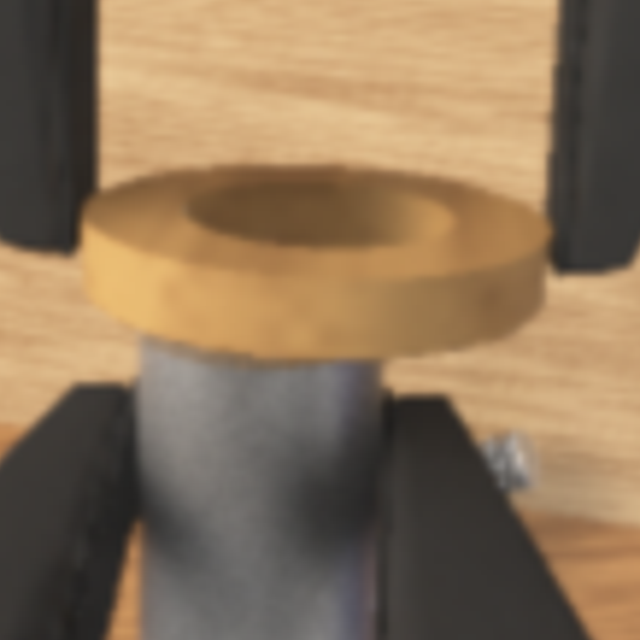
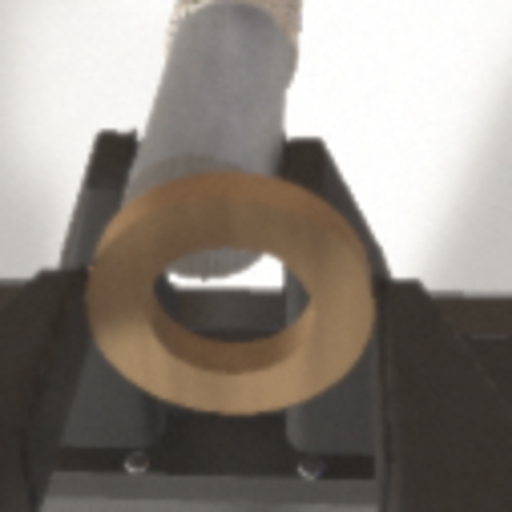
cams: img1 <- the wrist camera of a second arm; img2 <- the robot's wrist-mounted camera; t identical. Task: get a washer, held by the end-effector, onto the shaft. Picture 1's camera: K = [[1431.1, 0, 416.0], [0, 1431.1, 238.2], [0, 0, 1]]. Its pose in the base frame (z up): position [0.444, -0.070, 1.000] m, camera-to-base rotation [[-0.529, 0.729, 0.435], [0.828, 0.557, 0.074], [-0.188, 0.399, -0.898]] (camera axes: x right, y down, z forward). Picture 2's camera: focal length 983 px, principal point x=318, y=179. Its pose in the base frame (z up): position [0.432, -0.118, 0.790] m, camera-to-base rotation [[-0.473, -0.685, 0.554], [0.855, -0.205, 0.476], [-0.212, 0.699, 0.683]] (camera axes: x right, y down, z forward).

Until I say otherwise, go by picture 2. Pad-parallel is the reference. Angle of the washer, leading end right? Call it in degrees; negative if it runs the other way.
-1
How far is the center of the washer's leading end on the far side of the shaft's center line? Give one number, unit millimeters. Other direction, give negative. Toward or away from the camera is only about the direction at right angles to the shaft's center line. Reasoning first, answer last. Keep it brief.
Picture 2: leading end at x=232, y=284, shaft at x=199, y=220
Picture 1: leading end at x=316, y=284, shaft at x=262, y=327
Let g be the gap along the axis, d the offset away from picture 2's camera, and s the offset to the right in picture 2
s ≈ 5.9 mm
In picture 2 it looks 7.8 mm out along the axis: 0.6 g + 0.8 d - 0.03 s = 7.8
In picture 1 it looks 3.7 mm out along the axis: 0.95 g - 0.3 d - 0.08 s = 3.7
Solving: g = 6.1 mm, d = 5.4 mm
Answer: 5.4
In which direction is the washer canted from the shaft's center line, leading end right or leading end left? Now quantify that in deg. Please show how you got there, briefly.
Leading end at x=232, y=284
10 mm back along its center line: x=227, y=334
If it were straight, that would be at x=226, y=333
The difference has a component of 1.2 px right
At about 7.7 px/mm, that's 1.2 / 7.7 = 0.2 mm
Its back end leans asin(0.2 / 10) = 1° that way, so its leading end points left
Answer: Left, 1°
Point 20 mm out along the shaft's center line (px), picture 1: x=266, y=104
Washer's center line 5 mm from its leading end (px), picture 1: x=319, y=226
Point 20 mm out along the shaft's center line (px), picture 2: x=181, y=317
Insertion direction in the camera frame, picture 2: [0.01, -0.56, 0.83]
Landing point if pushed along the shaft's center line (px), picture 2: x=236, y=256
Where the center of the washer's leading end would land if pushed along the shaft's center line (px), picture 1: x=314, y=352
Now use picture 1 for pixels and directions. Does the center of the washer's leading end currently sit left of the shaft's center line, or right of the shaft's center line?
Right
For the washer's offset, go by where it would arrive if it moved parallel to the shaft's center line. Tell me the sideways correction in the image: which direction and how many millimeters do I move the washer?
Left, 4.6 mm
